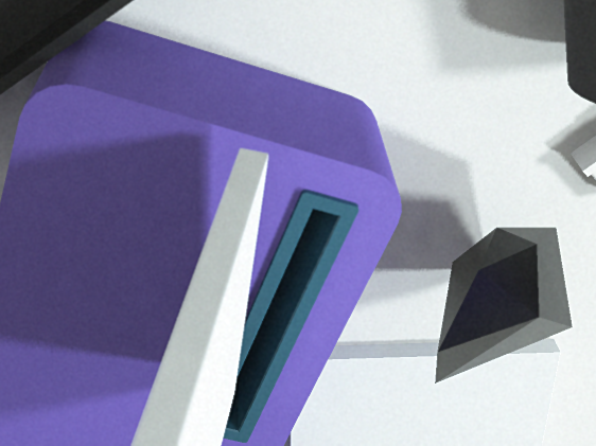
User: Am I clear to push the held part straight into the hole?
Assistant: No. Tilt the held part's back end 11° right and 3° toward the camera, pivoting on its leading end. Turn it 12° clockwise, as seen from its back end. Move the held part 7 mm right and 17 mm away from the camera. Then guide it straight in.
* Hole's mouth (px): (272, 329)
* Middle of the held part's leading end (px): (237, 282)
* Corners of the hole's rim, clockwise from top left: (312, 209), (339, 216), (238, 431), (215, 426)
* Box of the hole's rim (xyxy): [215, 209, 339, 431]
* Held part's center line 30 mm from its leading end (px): (200, 406)
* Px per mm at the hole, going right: 4.8
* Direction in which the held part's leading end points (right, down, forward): [0.18, -0.52, 0.84]
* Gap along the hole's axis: 6 mm
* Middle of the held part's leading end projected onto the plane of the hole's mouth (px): (237, 264)
